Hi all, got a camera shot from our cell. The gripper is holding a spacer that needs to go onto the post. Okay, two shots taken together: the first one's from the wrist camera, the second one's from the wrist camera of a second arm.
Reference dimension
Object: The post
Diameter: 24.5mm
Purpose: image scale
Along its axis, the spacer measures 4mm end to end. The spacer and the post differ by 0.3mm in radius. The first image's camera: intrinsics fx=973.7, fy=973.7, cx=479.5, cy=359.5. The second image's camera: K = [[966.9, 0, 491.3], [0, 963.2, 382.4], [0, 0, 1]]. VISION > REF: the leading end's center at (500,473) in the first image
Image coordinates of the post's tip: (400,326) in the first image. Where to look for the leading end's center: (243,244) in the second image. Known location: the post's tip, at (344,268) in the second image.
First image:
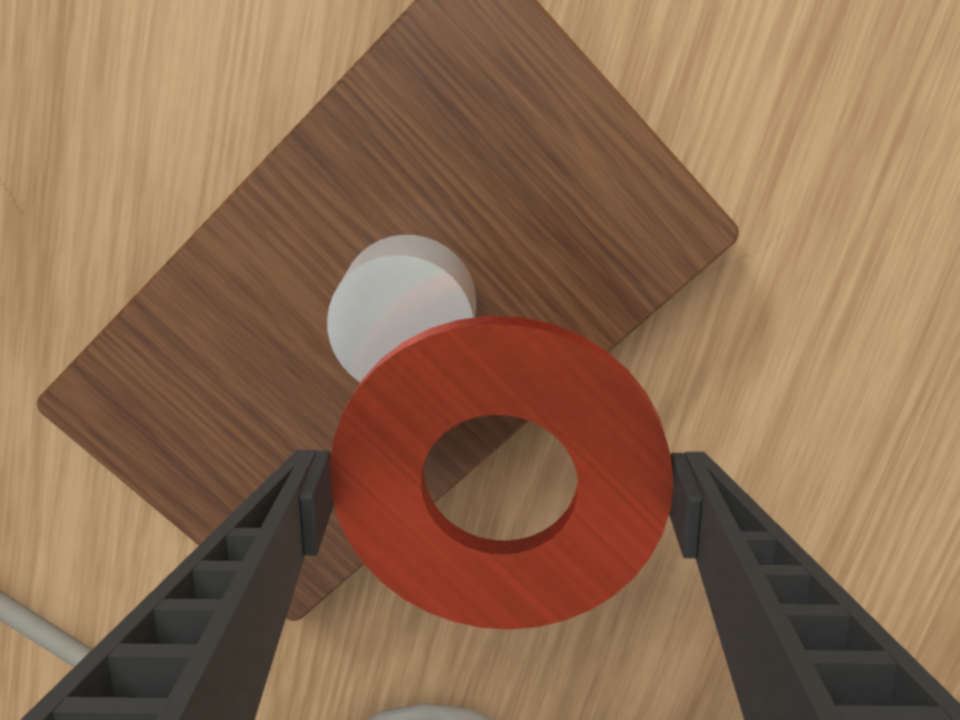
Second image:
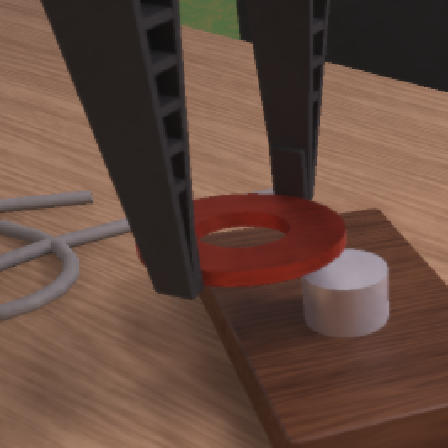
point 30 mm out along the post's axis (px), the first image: (379,393)
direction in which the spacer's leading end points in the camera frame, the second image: [-0.04, 0.86, 0.52]
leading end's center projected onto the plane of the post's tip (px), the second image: (247,281)
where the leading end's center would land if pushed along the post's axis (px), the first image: (500,444)

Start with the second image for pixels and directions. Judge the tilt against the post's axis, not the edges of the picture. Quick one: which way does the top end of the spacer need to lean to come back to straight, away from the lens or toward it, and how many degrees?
Toward the lens, 4°

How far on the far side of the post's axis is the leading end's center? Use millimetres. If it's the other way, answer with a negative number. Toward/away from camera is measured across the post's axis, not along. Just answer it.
-4

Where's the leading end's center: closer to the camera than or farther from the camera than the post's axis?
closer

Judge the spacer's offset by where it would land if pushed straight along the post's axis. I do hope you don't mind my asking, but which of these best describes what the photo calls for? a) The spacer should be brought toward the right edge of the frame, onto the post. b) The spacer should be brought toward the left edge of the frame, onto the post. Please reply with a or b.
a

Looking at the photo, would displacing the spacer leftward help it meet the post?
No

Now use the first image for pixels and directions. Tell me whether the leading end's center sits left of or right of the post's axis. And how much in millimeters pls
right, 20 mm
